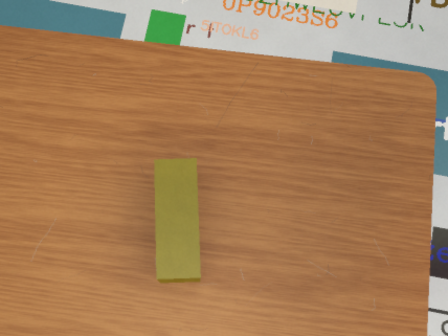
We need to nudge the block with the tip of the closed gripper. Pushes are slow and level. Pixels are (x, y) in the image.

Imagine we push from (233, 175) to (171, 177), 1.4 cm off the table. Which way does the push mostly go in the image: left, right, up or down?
left

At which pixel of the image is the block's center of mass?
(177, 222)

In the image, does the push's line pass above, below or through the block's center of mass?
Above it

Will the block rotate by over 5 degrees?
Yes.
